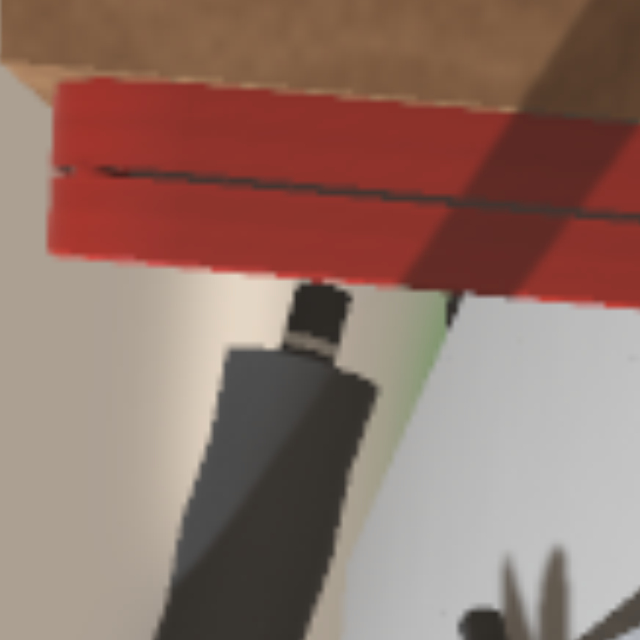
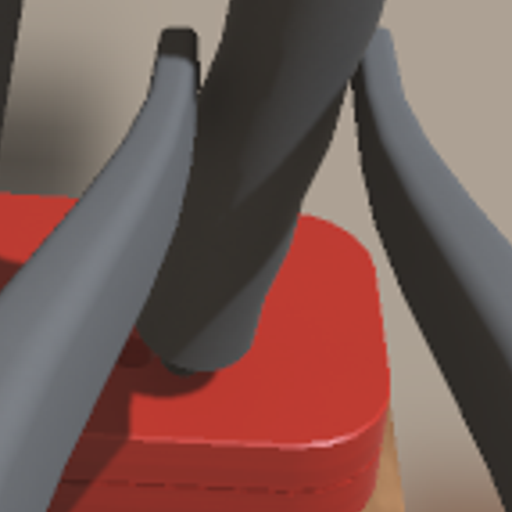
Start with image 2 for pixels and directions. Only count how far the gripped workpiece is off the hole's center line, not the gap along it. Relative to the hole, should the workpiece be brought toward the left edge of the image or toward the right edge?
It should be brought toward the left edge.
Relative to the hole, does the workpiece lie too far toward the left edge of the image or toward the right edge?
It lies too far toward the right edge.
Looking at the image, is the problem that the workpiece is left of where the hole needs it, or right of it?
It's right of it.
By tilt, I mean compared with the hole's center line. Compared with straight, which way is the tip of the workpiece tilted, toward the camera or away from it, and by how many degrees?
Away from the camera, 11°
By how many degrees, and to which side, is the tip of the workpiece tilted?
10° to the left
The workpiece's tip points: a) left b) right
a
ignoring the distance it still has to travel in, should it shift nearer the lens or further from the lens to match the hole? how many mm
further from the lens, 1.8 mm
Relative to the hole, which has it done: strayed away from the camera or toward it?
toward
